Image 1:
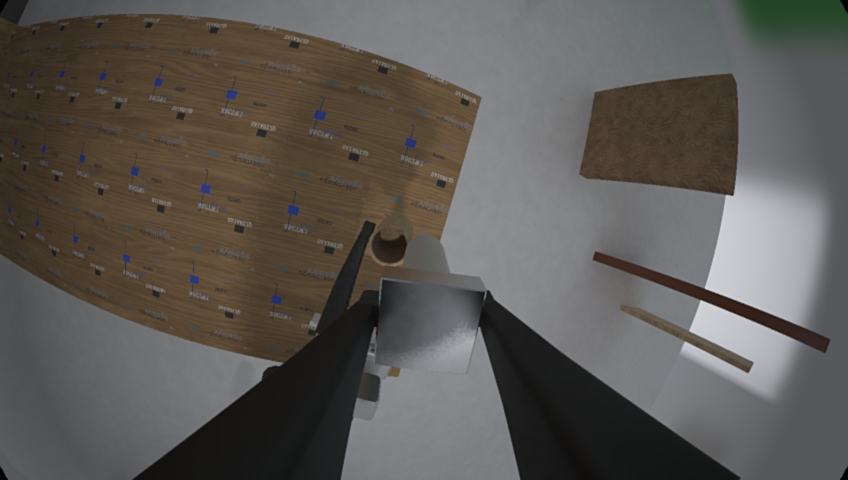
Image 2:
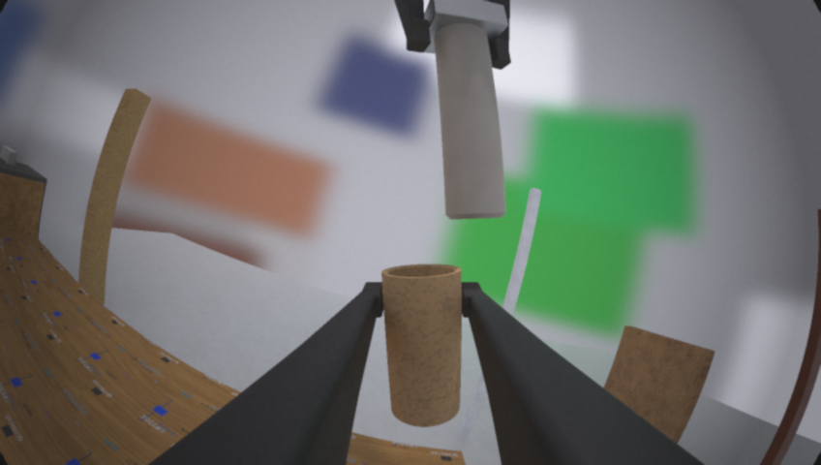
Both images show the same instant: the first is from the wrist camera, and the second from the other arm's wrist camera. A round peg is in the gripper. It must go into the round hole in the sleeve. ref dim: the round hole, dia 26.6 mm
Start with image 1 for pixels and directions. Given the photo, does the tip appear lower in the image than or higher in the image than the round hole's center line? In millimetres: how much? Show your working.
Tip at (424, 253), round hole at (389, 246)
Gap along the axis ≈ 19.3 mm
Pushed straight in, it lands at (424, 246)
Its miss has a component of 0.1 px up in the image
Scale that way ≈ 1.33 px/mm
Offset = 0.1 / 1.33 = 0.1 mm
=> 0.1 mm higher
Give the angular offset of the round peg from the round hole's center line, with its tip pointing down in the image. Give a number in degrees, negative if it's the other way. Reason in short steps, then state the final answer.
Tip at (424, 253)
50 mm back along its center line: (425, 279)
If it were straight, that would be at (425, 279)
The difference has a component of 0.0 px up in the image
At about 1.85 px/mm, that's 0.0 / 1.85 = 0.0 mm
Its rear end leans asin(0.0 / 50) = 0° that way
=> 0
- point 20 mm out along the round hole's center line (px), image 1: (386, 253)
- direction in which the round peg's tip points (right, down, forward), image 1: [-0.01, -0.22, 0.98]
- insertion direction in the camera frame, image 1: [-0.01, -0.22, 0.98]
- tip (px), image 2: (475, 218)
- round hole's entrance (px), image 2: (421, 269)
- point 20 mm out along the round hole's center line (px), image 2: (419, 219)
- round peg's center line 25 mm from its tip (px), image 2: (472, 160)
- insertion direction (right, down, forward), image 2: [0.04, 1.00, 0.04]
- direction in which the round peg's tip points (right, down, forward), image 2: [0.04, 1.00, 0.04]
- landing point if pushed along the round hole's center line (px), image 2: (477, 263)
